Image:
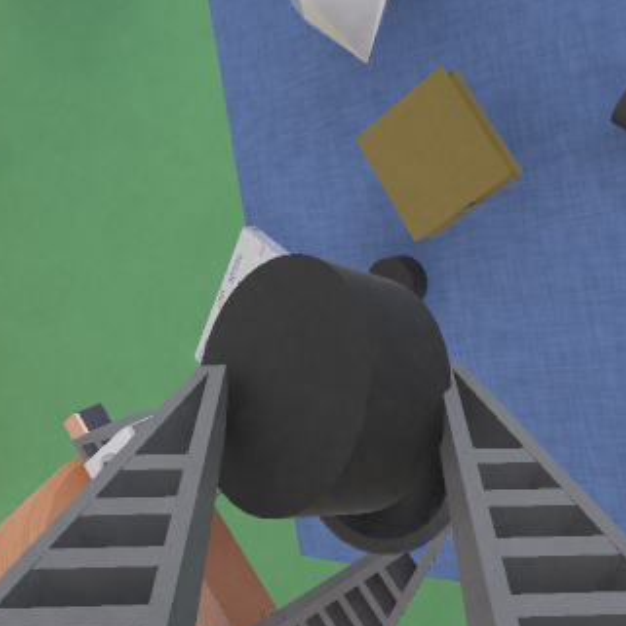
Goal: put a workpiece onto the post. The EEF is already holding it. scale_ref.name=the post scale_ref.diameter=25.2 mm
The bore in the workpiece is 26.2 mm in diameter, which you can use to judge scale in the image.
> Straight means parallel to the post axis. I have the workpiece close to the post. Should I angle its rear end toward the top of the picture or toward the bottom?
Bottom
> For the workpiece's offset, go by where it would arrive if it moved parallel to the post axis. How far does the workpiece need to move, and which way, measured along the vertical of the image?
12.1 mm toward the bottom
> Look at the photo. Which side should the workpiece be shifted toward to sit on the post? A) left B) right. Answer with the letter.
B
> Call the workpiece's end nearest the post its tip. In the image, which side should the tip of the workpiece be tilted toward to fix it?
Left
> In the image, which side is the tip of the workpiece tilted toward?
Right
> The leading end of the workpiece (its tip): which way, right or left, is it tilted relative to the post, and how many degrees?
Right, 33°
